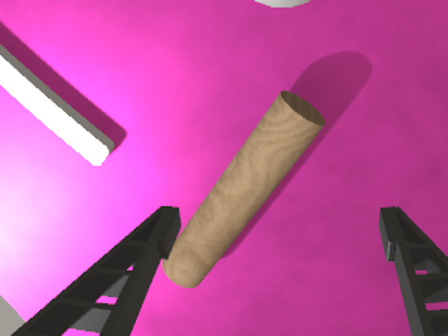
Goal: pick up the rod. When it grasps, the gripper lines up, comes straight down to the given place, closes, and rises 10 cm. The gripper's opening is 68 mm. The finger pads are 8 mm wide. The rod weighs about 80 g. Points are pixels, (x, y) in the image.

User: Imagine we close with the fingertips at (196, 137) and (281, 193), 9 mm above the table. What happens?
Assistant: It's held firmly, and lifts cleanly.
